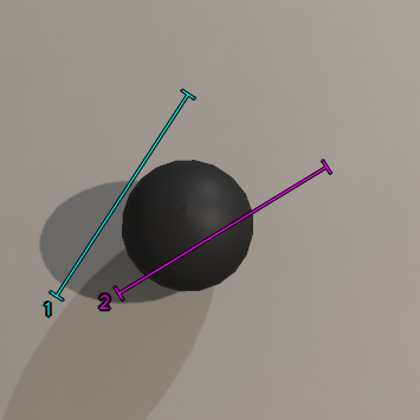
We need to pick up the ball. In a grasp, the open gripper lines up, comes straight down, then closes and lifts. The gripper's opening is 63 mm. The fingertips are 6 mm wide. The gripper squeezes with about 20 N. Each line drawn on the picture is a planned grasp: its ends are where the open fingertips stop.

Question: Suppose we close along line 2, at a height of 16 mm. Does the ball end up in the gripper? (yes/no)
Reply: yes
